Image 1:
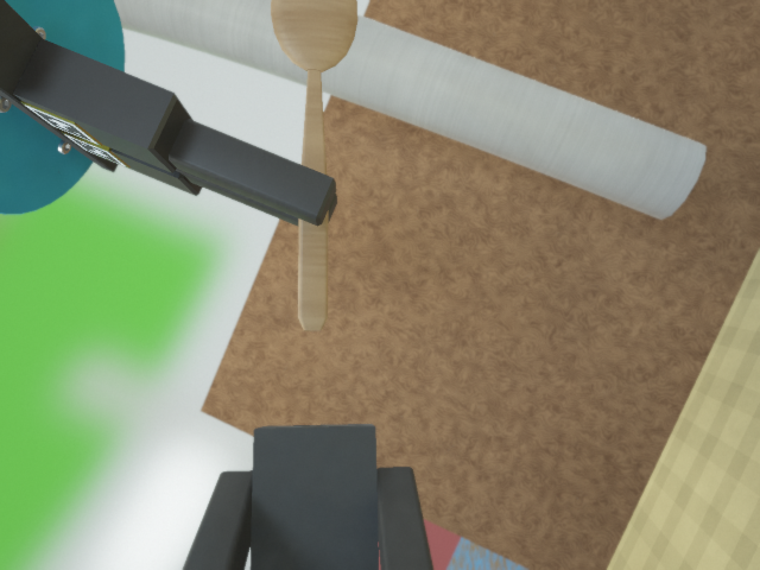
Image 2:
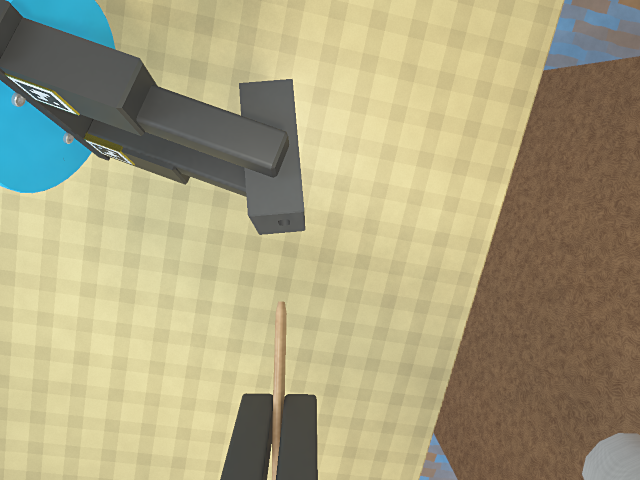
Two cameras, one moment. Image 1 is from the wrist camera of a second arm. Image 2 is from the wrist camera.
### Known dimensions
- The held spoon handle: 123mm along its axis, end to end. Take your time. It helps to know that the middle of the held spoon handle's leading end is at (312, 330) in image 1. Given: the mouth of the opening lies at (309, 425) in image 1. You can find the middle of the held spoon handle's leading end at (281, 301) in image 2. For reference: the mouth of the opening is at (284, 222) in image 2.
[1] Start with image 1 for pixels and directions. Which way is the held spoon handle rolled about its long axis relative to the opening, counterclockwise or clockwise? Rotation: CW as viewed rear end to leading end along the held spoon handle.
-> Counterclockwise

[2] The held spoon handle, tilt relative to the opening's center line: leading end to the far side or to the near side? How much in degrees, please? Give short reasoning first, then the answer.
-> If it were straight, the held spoon handle would be seen about 98° from end-on
It's seen about 92° from end-on
Its rear end leans 98 - 92 = 6° to the near side, so its leading end points to the far side
Answer: Far side, 6 deg

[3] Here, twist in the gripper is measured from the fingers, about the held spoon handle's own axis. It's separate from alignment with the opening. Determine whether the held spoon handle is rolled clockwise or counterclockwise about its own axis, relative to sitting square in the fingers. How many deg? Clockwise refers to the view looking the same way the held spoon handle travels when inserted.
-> Counterclockwise, 7 deg

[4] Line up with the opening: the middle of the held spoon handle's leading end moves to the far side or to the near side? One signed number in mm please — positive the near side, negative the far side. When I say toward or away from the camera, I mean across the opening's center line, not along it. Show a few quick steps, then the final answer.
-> Image 1: leading end at (312, 330), opening at (309, 425)
Image 2: leading end at (281, 301), opening at (284, 222)
Let g be the gap along the axis, d the offset away from image 1's camera, and s the offset to the right in image 1
s ≈ 1.0 mm
In image 1 it looks 27.6 mm out along the axis: 1.0 g + 0.03 d = 27.6
In image 2 it looks -3.2 mm across the axis (right is positive): 0.99 d + 0.11 s = -3.2
Solving: g = 27.7 mm, d = -3.3 mm
Answer: -3.3
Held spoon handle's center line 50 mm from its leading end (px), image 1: (313, 168)
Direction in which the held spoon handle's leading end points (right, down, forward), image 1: [0.01, 0.99, -0.11]
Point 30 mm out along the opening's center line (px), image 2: (291, 307)
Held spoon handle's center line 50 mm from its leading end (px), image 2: (277, 454)
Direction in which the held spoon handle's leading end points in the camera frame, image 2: [0.02, -0.99, 0.17]
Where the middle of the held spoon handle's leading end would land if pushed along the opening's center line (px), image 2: (275, 224)
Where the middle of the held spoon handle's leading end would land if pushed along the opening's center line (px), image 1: (312, 426)
